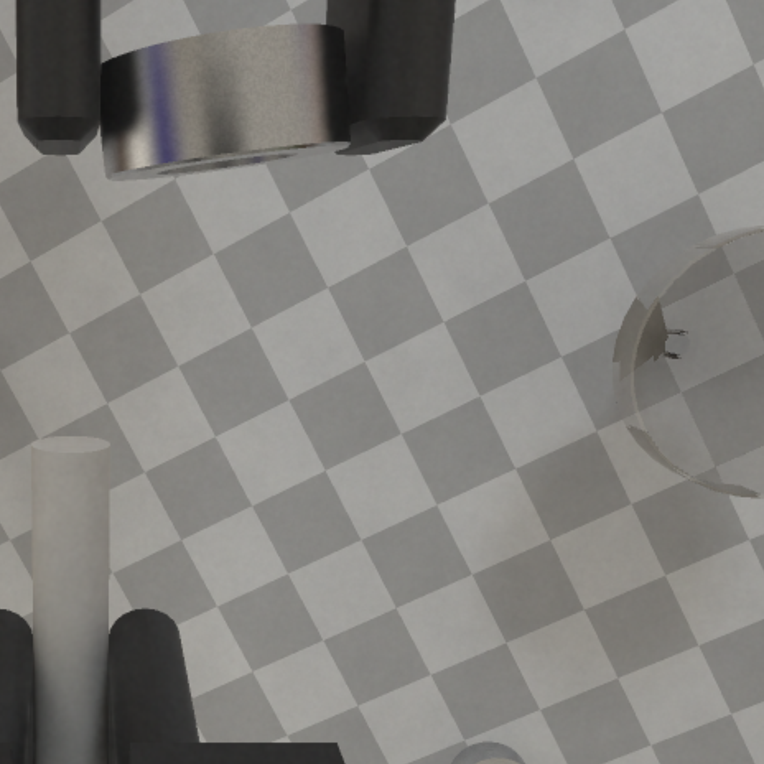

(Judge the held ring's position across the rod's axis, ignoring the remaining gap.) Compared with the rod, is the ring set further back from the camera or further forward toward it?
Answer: Further back

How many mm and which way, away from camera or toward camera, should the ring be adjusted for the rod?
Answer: 4.8 mm toward the camera.

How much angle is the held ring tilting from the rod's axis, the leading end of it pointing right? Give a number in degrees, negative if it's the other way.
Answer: 7.2

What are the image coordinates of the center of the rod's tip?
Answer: (70, 444)

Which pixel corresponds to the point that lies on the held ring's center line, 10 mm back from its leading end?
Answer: (216, 61)

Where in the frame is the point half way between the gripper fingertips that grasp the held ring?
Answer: (217, 148)

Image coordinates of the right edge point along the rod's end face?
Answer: (110, 444)

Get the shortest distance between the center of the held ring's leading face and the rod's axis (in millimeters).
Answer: 16.3
